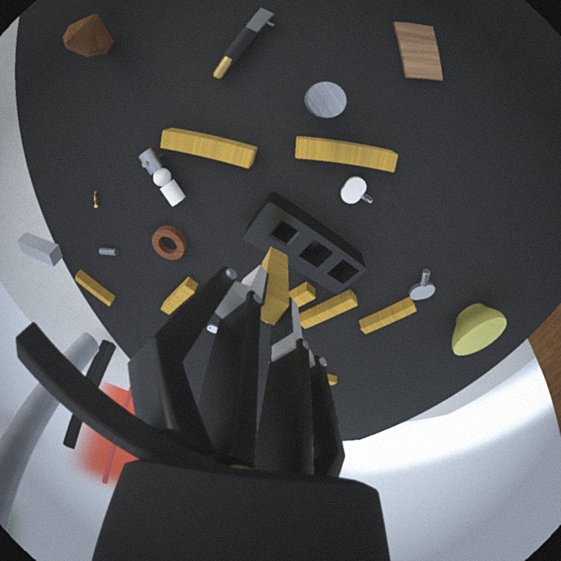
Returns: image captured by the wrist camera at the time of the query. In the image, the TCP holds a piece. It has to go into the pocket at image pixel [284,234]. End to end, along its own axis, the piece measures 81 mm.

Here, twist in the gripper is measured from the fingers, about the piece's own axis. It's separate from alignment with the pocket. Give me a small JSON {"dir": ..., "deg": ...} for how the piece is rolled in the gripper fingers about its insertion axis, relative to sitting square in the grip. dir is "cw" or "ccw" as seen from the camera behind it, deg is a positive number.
{"dir": "ccw", "deg": 20}
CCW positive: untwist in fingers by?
-20°
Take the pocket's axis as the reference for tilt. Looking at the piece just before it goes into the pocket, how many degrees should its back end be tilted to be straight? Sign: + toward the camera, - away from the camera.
-18°
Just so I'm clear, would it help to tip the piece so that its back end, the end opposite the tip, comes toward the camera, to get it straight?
No
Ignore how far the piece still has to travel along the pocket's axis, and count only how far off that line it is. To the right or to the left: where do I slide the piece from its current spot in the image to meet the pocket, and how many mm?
To the right, 5.2 mm
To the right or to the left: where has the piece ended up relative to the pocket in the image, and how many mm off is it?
To the left, 5.2 mm
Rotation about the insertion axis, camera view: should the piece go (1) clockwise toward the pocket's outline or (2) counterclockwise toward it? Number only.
1
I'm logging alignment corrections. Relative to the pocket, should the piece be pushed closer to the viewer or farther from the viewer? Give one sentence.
It should be pushed closer to the viewer.
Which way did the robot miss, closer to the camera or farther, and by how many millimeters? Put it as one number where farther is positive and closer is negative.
+14.5 mm
